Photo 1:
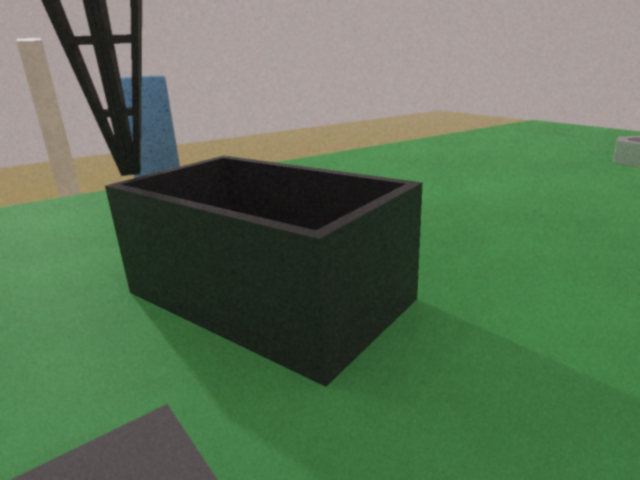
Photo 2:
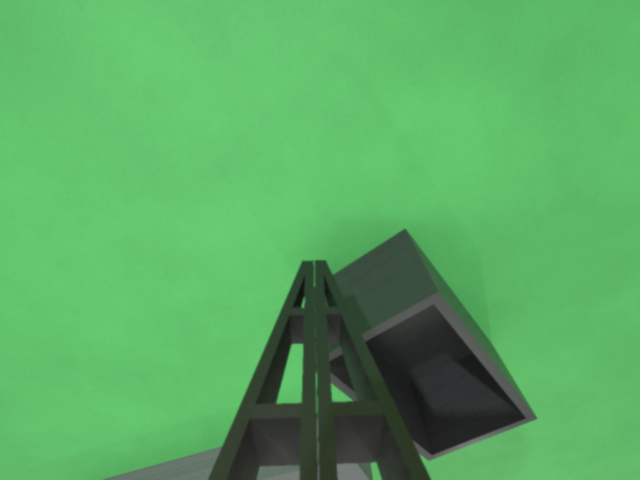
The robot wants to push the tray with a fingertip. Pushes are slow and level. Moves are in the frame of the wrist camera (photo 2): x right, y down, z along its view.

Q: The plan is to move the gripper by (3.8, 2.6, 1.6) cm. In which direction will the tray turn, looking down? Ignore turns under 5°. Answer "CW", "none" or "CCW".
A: CW
